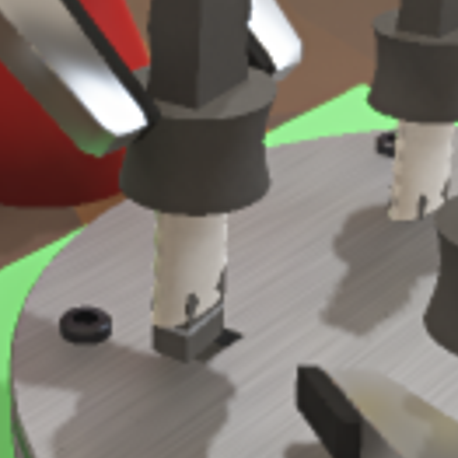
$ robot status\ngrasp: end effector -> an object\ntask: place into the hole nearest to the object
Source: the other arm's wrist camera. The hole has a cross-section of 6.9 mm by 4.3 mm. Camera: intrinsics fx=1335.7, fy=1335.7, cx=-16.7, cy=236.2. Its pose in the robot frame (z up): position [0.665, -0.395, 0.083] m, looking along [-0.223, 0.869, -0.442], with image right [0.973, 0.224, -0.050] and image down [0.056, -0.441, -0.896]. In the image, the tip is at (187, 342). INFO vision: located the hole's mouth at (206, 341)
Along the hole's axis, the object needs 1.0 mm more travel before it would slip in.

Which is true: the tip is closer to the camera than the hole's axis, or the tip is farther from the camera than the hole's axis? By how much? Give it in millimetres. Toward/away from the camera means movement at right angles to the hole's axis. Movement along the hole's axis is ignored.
Closer, 2 mm
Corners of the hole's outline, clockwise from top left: (168, 347), (210, 321), (244, 335), (203, 362)
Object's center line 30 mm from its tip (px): (198, 61)
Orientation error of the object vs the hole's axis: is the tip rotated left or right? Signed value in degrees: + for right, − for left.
-1
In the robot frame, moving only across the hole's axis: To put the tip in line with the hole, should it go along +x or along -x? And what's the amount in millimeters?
+x, 2 mm
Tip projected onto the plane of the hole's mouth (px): (187, 351)
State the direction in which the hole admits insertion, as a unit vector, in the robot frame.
[0.00, 0.00, -1.00]
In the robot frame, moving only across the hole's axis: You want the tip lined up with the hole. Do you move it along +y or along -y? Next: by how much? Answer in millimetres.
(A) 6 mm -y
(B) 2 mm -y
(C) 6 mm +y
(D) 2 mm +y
D
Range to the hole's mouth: 13.8 cm
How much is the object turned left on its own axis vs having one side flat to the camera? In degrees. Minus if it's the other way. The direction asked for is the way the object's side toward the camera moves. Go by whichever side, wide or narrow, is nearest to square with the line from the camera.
31
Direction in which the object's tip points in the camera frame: [0.04, 0.88, 0.48]
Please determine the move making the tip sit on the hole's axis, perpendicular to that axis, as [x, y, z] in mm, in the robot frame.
[1.8, 2.3, 0.0]
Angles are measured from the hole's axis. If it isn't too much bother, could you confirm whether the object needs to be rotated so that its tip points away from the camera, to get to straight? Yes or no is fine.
No
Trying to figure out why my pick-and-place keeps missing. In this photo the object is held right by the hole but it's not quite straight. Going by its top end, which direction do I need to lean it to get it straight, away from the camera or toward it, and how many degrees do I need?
Away from the camera, 2°
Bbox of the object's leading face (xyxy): [151, 321, 222, 364]
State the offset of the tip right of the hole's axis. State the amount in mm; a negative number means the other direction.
-2
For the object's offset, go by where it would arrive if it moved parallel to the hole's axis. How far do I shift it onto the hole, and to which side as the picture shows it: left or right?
2 mm to the right
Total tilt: 3 degrees
